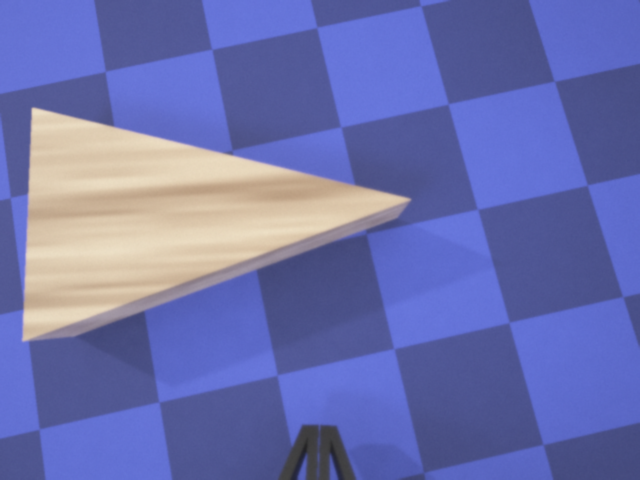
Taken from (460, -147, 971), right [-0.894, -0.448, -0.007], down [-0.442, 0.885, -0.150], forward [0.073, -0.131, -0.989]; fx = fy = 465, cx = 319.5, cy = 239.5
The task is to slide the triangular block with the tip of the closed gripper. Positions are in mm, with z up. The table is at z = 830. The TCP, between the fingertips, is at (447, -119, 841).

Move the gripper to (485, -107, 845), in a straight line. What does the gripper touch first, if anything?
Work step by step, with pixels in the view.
Path of the gripper's tip: (319, 431) to (166, 406)
Height above the table: 11 mm to 15 mm
Nothing is in the way.
Answer: Nothing
